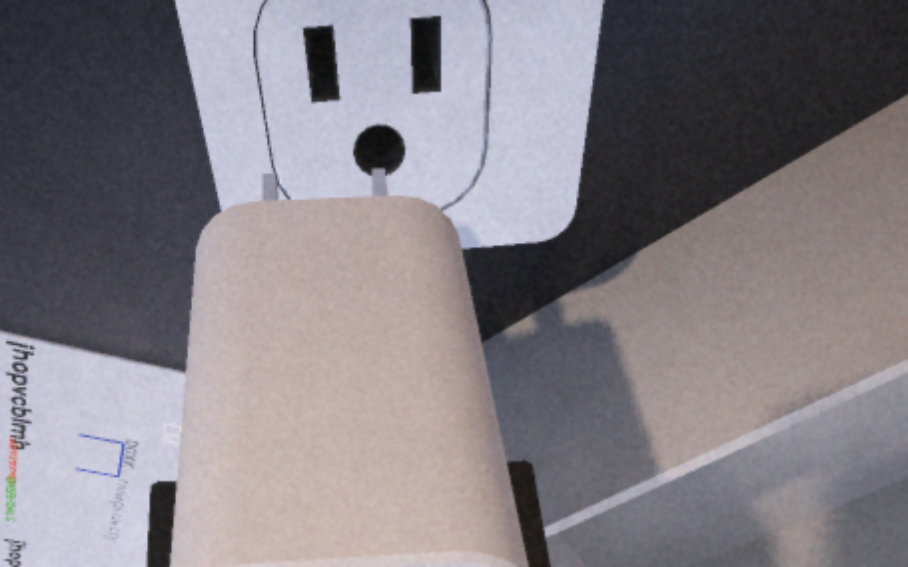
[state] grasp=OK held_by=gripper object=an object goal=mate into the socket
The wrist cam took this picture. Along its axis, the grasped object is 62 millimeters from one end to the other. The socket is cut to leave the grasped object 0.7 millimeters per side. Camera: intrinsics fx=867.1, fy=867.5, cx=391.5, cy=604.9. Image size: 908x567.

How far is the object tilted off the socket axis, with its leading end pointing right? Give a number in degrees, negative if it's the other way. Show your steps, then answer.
Leading end at (328, 234)
50 mm back along its center line: (348, 548)
If it were straight, that would be at (347, 544)
The difference has a component of 0.3 px left
At about 10.86 px/mm, that's 0.3 / 10.86 = 0.0 mm
Its back end leans asin(0.0 / 50) = 0° that way
Final answer: 0
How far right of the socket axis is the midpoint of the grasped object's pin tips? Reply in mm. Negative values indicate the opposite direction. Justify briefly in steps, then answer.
Leading end at (328, 234), socket at (376, 104)
Gap along the axis ≈ 14.0 mm
Pushed straight in, it lands at (324, 174)
Its miss has a component of 59.1 px left
Scale that way ≈ 7.68 px/mm
Offset = 59.1 / 7.68 = 7.7 mm
Final answer: -7.7
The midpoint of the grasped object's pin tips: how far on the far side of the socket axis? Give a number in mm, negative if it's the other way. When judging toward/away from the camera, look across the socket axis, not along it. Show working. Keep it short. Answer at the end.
Leading end at (328, 234), socket at (376, 104)
Gap along the axis ≈ 14.0 mm
Pushed straight in, it lands at (324, 174)
Its miss has a component of 64.4 px away from the camera
Scale that way ≈ 7.8 px/mm
Offset = 64.4 / 7.8 = 8.3 mm
Final answer: +8.3
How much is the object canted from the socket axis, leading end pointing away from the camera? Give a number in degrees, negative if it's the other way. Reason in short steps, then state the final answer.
Leading end at (328, 234)
50 mm back along its center line: (348, 548)
If it were straight, that would be at (347, 544)
The difference has a component of 4.9 px away from the camera
At about 6.91 px/mm, that's 4.9 / 6.91 = 0.7 mm
Its back end leans asin(0.7 / 50) = 1° that way, so its leading end points toward the camera
Final answer: -1
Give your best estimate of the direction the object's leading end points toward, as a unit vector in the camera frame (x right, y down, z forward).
[-0.08, -0.82, 0.56]
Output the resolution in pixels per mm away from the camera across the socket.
8.3
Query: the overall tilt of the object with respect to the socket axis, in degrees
1°
